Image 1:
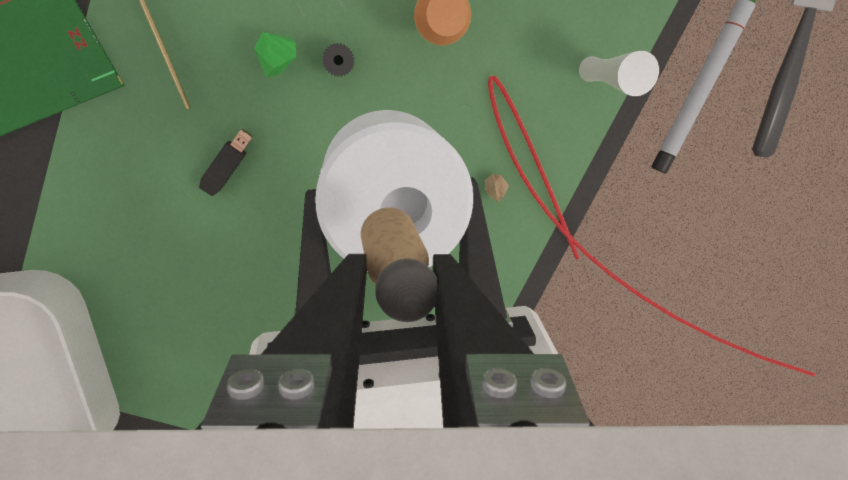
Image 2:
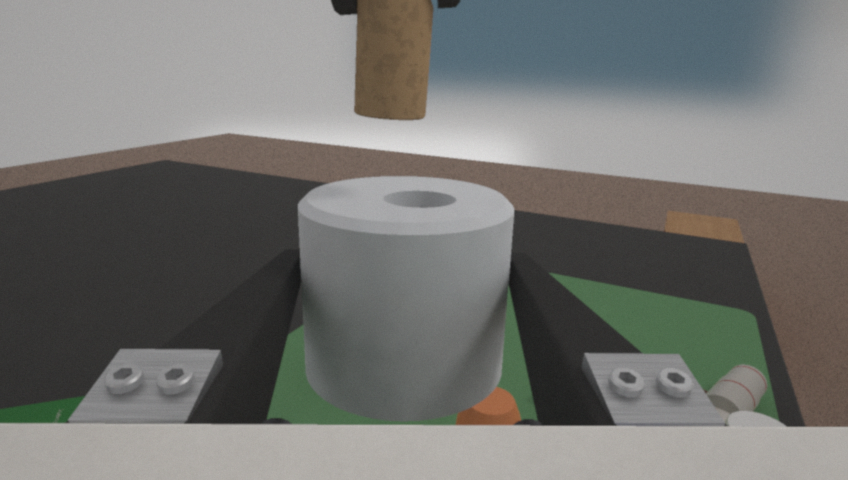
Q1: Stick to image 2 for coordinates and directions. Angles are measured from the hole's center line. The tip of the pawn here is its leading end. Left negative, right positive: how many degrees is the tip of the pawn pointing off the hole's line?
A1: -3°

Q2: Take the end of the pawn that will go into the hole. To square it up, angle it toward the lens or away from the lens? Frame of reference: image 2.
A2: Toward the lens

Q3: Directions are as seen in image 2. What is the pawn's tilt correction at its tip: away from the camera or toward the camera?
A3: The tip needs 2° toward the camera.

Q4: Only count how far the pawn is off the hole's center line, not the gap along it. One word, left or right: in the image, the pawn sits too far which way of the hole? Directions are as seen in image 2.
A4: left

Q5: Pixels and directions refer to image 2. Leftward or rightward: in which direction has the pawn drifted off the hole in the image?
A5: Leftward

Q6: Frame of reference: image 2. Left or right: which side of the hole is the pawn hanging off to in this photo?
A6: left
